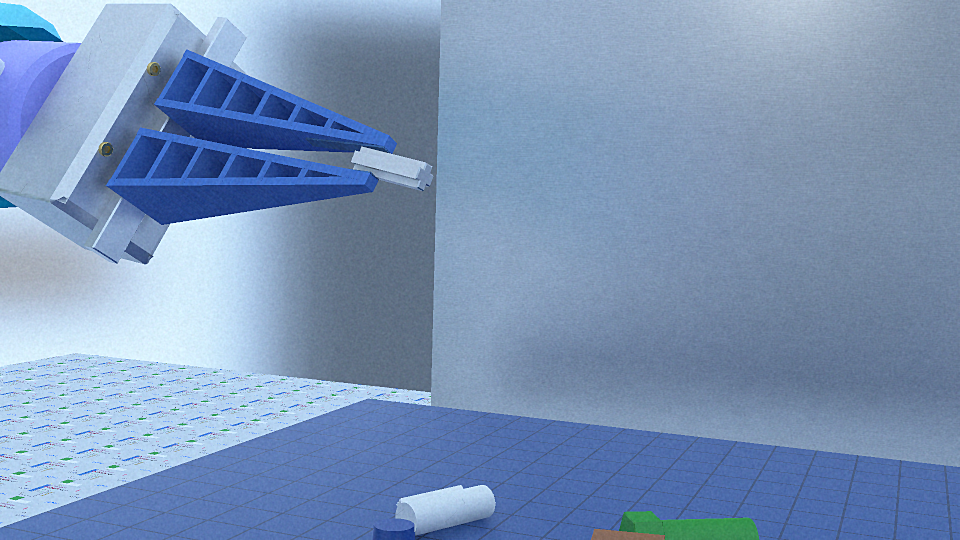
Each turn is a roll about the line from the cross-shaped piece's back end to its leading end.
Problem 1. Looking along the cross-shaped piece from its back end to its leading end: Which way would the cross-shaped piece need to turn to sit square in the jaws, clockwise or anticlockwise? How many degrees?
anticlockwise, 12.8°
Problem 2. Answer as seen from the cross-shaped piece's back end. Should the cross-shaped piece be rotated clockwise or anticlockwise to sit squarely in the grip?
anticlockwise
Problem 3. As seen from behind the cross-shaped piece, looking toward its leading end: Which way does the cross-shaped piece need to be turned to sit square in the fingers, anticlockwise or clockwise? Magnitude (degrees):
anticlockwise, 12.8°
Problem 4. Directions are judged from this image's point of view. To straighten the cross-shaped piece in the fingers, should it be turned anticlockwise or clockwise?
clockwise
